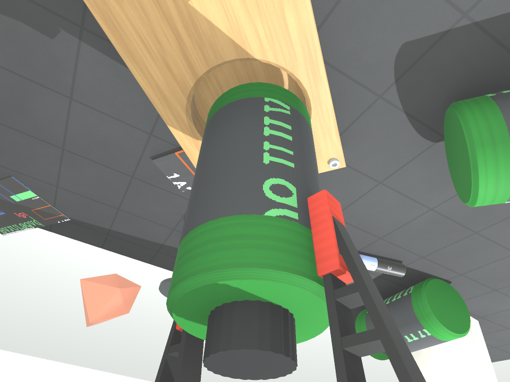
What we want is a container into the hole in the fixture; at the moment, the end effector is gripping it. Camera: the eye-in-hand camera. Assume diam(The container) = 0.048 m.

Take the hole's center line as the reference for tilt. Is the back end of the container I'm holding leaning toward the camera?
Yes.
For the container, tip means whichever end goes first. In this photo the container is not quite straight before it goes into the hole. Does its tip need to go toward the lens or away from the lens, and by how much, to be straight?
Toward the lens, 2°
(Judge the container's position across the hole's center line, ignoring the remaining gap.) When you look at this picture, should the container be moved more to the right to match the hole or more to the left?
left
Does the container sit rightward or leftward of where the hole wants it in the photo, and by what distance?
Rightward, 4.6 mm
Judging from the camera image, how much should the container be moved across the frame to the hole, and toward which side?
4.6 mm toward the left
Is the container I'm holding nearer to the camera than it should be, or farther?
It's farther than it should be.
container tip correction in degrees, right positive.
-2
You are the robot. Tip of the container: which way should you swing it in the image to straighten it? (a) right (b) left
b
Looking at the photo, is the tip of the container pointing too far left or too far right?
It's pointing too far right.
